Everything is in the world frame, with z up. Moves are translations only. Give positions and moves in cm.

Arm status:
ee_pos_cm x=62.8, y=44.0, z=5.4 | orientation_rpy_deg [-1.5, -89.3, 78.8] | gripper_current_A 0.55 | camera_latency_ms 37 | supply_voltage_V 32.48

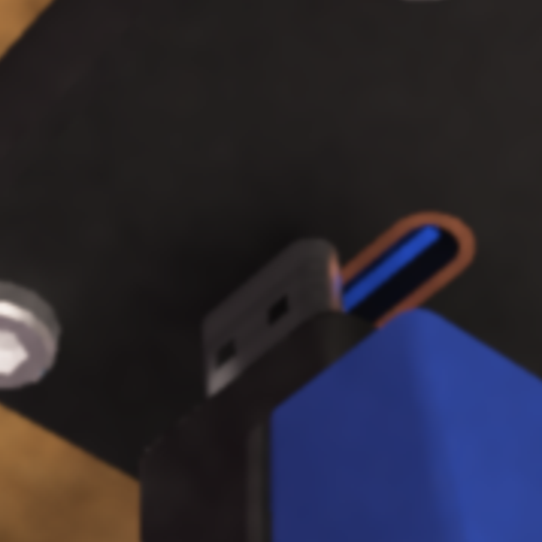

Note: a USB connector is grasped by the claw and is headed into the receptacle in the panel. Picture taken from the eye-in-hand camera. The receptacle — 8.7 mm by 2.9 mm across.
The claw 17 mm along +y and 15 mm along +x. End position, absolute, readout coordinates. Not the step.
x=64.3, y=45.7, z=5.4
